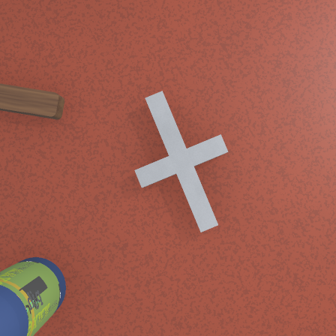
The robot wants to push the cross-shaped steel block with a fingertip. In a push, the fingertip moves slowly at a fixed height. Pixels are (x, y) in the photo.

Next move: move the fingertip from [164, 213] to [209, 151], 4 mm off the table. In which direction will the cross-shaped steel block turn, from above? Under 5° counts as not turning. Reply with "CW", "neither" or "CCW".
CCW
